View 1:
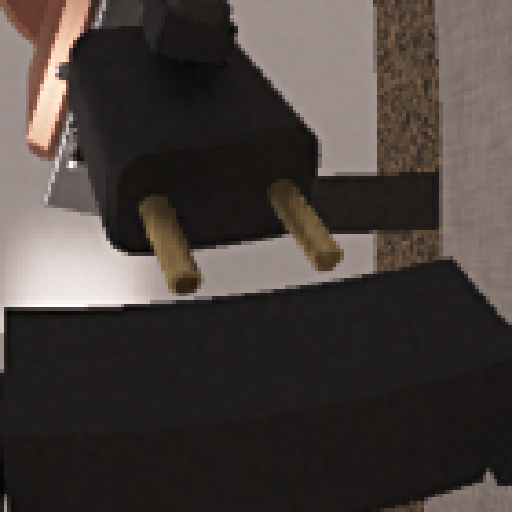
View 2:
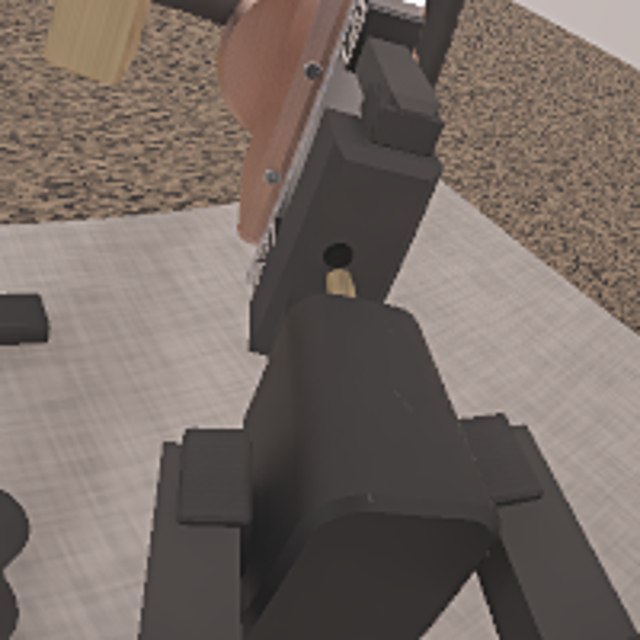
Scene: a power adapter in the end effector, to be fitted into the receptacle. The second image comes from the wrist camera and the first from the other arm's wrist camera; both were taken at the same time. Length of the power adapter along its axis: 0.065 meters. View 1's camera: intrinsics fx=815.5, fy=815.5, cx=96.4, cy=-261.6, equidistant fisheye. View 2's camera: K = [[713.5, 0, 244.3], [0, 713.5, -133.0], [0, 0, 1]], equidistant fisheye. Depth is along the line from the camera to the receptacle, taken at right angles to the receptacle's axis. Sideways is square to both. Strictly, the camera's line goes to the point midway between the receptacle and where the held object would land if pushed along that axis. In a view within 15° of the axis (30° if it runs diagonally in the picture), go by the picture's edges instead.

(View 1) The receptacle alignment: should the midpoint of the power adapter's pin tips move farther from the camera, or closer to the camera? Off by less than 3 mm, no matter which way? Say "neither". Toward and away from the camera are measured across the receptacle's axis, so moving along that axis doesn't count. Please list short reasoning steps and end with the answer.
View 1: leading end at [260, 274], receptacle at [281, 326]
View 2: leading end at [320, 322], receptacle at [321, 295]
Let g be the gap along the axis, d the offset away from view 1's camera, and s the offset to the right in view 1
s ≈ 0.2 mm
In view 1 it looks 7.5 mm out along the axis: 0.7 g - 0.71 d = 7.5
In view 2 it looks 5.0 mm out along the axis: 0.56 g + 0.62 d + 0.55 s = 5.0
Solving: g = 9.8 mm, d = -0.9 mm
Answer: neither

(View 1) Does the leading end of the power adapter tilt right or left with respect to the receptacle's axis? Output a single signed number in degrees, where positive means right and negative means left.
+3

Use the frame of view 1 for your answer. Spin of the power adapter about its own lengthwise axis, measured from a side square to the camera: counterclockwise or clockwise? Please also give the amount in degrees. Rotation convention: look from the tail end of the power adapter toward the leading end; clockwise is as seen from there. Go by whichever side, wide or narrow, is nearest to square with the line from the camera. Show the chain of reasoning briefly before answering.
Across its leading end, its midline runs from [170, 287] to [344, 258]
Square to the camera, that would run from [177, 315] to [341, 229]
So it's rolled about 26° counterclockwise
Answer: counterclockwise, 26°

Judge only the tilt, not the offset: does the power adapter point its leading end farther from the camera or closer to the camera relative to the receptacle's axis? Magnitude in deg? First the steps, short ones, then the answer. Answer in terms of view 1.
Leading end at [260, 274]
50 mm back along its center line: [167, 105]
If it were straight, that would be at [189, 111]
The difference has a component of 14.6 px closer to the camera
At about 4.79 px/mm, that's 14.6 / 4.79 = 3.0 mm
Its tail end leans asin(3.0 / 50) = 3° that way, so its leading end points farther from the camera
Answer: farther, 3°

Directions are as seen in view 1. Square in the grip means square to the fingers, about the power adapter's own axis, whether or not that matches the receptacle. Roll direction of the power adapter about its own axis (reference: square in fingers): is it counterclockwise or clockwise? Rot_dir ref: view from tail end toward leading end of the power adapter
clockwise
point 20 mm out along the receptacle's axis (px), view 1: [242, 237]
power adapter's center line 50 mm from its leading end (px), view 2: [349, 513]
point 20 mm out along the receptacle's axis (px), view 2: [330, 357]
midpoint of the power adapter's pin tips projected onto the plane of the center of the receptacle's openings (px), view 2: [316, 293]
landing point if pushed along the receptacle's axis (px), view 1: [281, 320]

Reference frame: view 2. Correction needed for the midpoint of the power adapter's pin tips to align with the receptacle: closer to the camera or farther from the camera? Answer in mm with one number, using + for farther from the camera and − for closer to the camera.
+0.5
